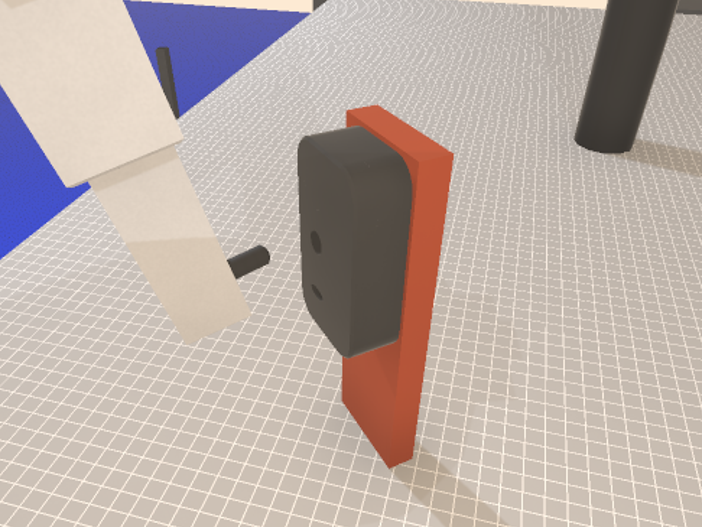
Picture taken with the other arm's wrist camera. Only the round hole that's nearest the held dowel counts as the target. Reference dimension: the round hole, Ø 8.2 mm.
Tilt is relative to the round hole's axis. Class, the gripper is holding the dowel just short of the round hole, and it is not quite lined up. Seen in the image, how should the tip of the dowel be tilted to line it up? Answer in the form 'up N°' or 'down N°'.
down 10°

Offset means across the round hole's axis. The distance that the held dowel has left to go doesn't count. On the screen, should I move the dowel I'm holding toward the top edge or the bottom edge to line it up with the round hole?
bottom

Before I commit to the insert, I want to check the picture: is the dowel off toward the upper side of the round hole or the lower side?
It's off toward the upper side in the picture.
